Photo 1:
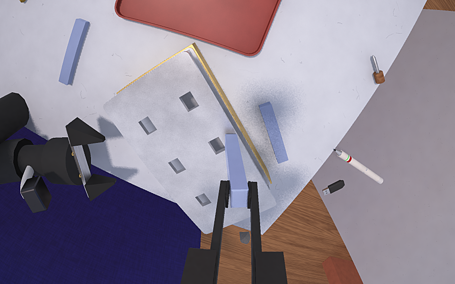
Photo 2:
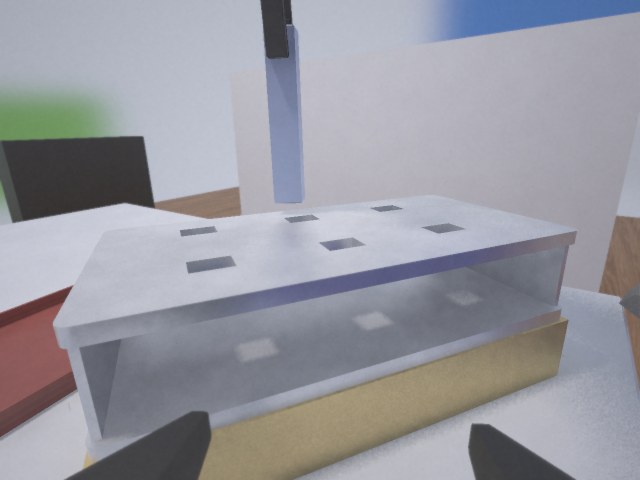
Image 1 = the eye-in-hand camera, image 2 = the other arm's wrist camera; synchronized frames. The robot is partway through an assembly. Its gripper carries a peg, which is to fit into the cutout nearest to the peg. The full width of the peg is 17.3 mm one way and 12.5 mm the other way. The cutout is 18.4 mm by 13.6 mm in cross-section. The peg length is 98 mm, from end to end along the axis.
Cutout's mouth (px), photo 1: (217, 145)
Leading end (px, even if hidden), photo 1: (230, 141)
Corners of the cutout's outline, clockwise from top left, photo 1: (207, 142), (218, 136), (226, 149), (216, 154)
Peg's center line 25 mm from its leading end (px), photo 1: (232, 152)
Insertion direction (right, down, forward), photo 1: [-0.05, -0.44, 0.90]
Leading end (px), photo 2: (290, 201)
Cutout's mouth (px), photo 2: (301, 218)
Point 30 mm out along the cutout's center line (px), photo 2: (299, 167)
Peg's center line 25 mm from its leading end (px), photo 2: (288, 161)
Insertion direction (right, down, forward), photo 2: [0.02, 0.95, 0.30]
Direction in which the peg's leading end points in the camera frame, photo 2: [0.03, 0.96, 0.28]
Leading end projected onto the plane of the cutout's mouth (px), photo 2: (290, 213)
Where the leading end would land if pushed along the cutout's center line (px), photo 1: (230, 138)

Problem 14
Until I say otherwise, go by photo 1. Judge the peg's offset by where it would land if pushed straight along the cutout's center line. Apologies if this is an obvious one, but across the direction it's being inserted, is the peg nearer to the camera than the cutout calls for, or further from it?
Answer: nearer

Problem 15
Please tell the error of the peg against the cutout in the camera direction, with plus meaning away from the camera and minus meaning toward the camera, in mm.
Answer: -8.8 mm

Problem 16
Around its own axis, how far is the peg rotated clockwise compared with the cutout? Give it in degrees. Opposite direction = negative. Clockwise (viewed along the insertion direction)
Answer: 29

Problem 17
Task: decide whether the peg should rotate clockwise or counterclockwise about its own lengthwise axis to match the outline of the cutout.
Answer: Counterclockwise

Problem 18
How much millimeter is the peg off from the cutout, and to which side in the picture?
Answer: 15.1 mm to the right

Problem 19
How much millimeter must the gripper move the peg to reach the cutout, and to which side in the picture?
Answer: 15.1 mm to the left

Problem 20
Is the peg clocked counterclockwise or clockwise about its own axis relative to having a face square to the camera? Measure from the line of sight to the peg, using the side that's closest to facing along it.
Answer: Clockwise

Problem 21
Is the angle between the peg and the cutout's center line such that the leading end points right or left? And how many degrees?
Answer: Left, 1°

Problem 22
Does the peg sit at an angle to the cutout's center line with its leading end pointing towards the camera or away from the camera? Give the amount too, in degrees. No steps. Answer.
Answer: Away, 1°

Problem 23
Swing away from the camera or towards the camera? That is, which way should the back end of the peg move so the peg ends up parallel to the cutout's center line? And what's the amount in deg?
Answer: Away, 1°
